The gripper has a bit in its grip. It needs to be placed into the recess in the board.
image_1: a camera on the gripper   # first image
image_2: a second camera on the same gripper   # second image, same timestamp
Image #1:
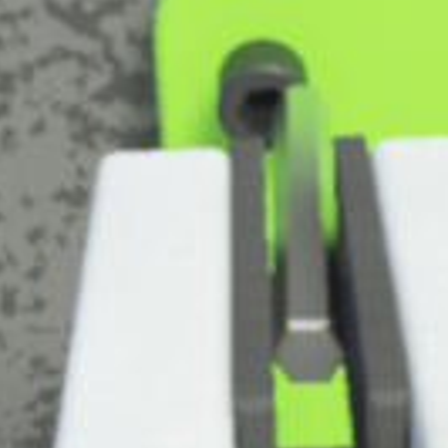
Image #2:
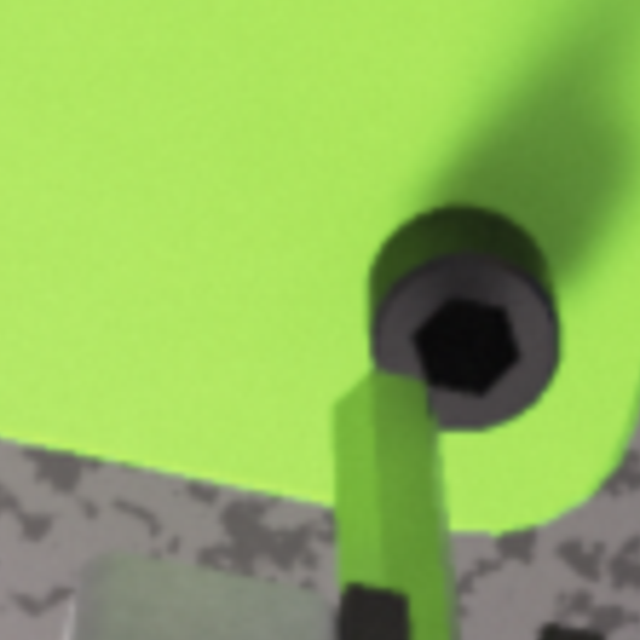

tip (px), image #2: [385, 414]
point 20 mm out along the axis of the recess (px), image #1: [269, 219]
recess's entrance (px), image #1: [264, 110]
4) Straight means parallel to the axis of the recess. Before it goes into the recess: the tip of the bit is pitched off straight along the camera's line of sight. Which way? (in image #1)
Away from the lens
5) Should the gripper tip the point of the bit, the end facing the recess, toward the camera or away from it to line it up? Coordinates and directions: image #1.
Toward the camera
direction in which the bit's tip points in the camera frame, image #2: [-0.02, -0.45, 0.89]
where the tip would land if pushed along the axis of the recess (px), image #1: [300, 87]
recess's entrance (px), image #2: [466, 347]
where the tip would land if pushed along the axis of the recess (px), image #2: [382, 375]
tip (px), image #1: [302, 108]
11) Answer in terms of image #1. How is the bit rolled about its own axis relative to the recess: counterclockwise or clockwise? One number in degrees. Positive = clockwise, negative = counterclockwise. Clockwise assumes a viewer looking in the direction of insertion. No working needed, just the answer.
0
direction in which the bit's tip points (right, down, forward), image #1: [0.02, -0.26, 0.97]
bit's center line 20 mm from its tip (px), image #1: [304, 195]
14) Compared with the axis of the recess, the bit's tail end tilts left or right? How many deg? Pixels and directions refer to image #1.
left, 1°
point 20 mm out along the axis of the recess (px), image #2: [494, 538]
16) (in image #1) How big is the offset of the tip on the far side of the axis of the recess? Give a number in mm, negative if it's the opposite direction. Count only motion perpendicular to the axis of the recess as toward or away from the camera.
-2.0
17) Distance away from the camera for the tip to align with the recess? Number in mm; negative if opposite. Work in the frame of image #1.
2.0
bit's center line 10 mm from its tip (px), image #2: [394, 534]
